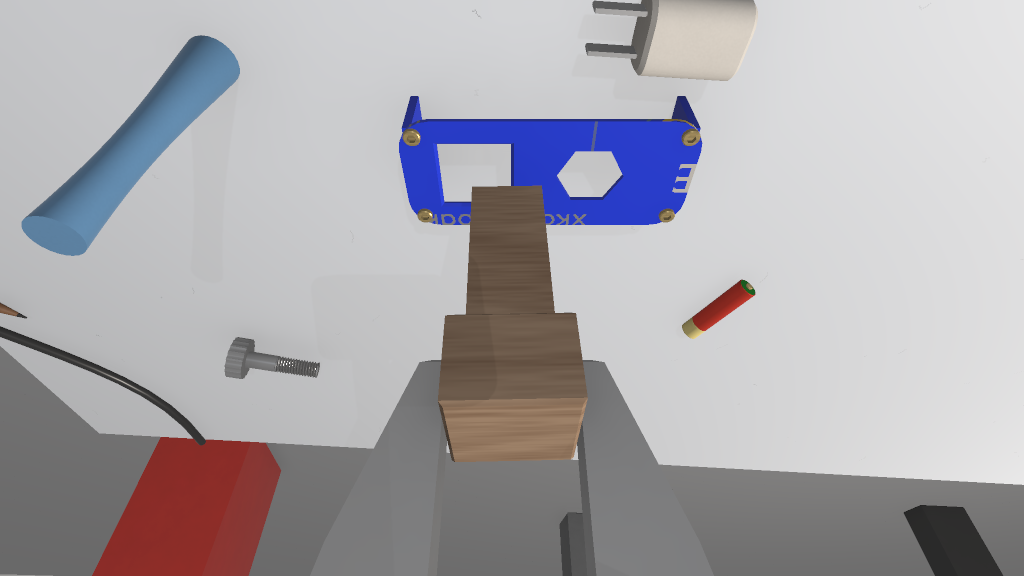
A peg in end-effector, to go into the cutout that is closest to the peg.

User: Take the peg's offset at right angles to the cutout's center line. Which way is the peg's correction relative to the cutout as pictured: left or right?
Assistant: Left
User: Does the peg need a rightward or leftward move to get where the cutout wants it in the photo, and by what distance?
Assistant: Leftward, 11.8 mm
